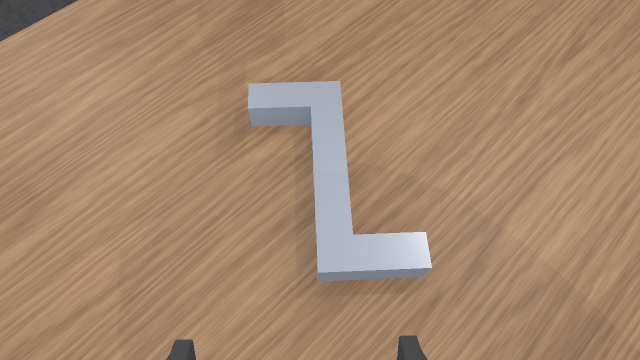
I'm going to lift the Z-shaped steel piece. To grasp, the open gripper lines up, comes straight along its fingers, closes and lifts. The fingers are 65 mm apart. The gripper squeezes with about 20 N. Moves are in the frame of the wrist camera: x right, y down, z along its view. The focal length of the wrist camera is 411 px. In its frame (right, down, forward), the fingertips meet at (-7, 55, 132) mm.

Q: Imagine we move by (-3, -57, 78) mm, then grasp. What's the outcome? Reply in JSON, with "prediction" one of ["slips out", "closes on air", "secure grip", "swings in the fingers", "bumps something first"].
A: {"prediction": "secure grip"}
